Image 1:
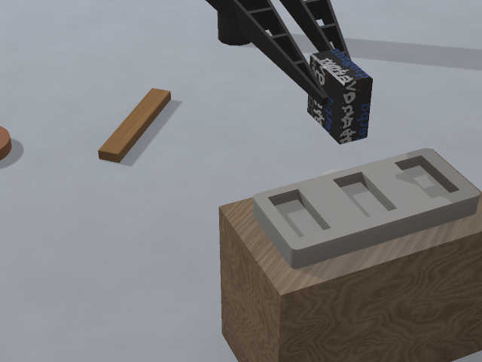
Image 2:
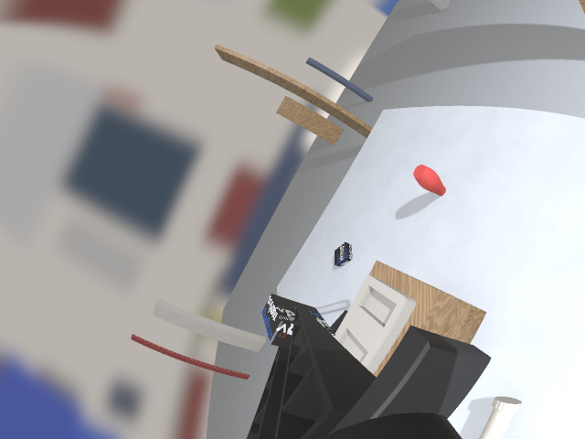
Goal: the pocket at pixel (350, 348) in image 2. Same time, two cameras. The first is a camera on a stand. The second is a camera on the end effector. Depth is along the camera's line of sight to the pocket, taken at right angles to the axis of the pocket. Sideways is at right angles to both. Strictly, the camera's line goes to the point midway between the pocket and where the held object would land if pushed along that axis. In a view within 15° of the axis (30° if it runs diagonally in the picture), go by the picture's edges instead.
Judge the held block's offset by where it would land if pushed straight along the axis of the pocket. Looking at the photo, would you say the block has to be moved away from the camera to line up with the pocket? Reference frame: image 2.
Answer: Yes
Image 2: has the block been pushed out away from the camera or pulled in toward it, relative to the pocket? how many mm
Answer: pulled in toward the camera, 17 mm
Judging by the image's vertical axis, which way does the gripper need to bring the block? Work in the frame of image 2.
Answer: Down
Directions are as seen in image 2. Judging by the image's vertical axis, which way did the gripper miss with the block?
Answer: Up
